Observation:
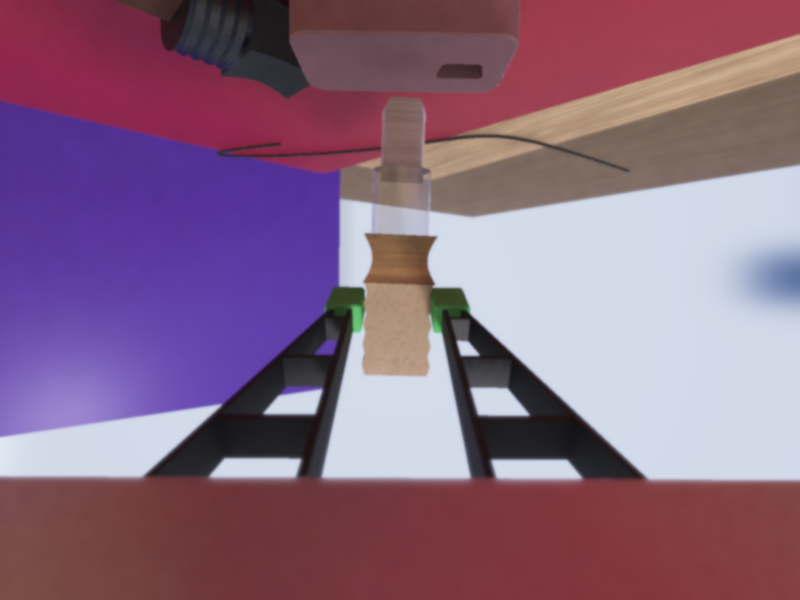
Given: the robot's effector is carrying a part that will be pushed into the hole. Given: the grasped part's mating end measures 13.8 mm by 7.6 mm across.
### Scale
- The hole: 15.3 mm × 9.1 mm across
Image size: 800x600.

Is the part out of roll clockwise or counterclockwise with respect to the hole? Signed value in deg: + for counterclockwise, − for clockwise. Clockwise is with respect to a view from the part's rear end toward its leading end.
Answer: -2.7
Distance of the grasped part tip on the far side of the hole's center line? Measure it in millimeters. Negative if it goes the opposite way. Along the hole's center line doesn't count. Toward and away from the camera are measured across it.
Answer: -4
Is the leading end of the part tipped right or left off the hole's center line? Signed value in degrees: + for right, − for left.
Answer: 1.4
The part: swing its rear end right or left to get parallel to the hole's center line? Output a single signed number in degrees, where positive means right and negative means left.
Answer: 1.4
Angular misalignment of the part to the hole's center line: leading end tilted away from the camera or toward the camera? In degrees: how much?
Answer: 1.1° toward
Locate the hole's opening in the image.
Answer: x=460, y=71
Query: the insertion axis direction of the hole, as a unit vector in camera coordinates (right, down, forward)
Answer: [0.01, -1.00, -0.05]
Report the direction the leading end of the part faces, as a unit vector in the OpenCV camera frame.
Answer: [0.04, -1.00, -0.07]
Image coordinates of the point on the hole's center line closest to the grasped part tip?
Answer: x=459, y=105
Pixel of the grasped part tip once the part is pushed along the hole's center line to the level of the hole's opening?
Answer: x=405, y=66
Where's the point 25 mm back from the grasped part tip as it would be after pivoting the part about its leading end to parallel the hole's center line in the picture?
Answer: x=403, y=182
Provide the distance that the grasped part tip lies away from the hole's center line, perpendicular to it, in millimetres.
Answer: 18
